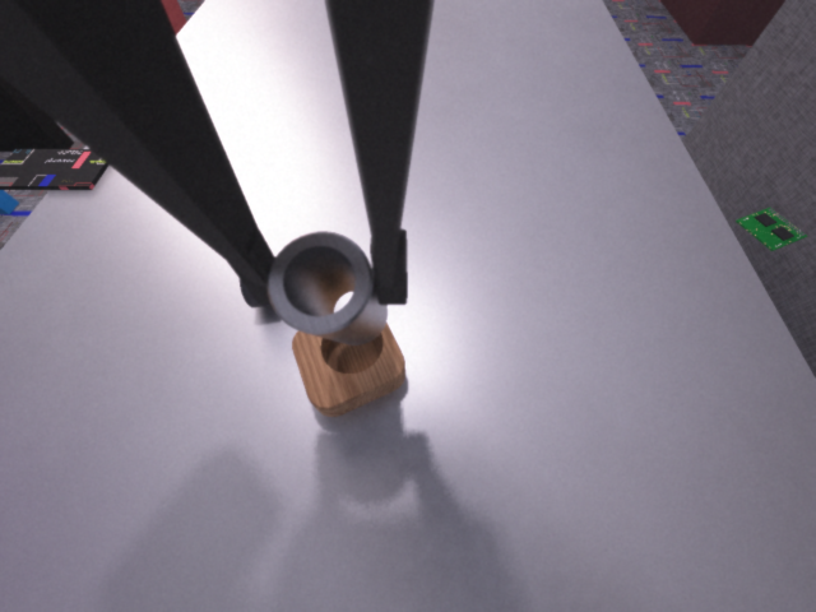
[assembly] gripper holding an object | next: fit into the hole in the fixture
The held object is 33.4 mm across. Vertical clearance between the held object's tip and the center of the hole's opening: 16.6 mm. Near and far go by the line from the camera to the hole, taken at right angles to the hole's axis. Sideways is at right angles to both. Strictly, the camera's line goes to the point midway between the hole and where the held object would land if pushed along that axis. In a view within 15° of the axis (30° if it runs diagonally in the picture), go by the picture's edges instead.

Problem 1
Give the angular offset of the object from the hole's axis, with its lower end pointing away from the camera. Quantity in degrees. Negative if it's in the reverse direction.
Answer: +20
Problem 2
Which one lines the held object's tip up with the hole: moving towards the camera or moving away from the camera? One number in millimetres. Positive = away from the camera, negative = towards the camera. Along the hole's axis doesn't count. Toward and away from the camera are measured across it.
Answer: -8
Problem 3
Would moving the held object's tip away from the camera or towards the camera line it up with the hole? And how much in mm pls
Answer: 8 mm towards
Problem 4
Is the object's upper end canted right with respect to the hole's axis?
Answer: No
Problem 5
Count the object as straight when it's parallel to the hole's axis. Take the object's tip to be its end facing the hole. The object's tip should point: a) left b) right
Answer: a
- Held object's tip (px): (355, 312)
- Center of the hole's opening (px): (352, 343)
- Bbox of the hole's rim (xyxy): [320, 316, 383, 373]
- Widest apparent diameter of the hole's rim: 63 px
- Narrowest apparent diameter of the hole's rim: 56 px
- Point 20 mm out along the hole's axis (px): (346, 327)
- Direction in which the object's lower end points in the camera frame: [0.01, 0.16, 0.99]
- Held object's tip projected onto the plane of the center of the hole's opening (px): (360, 327)
